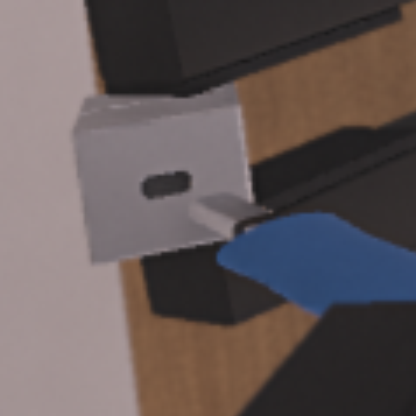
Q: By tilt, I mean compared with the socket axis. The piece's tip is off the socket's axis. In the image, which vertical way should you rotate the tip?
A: Down
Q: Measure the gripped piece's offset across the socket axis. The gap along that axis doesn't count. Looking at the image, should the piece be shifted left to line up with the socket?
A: Yes
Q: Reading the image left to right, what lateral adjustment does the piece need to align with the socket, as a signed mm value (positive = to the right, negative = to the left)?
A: -3.6 mm
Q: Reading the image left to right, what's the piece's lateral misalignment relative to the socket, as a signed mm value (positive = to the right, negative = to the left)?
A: +3.6 mm
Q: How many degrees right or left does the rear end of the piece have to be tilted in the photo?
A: 30° left.
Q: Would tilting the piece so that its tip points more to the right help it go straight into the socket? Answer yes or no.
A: yes
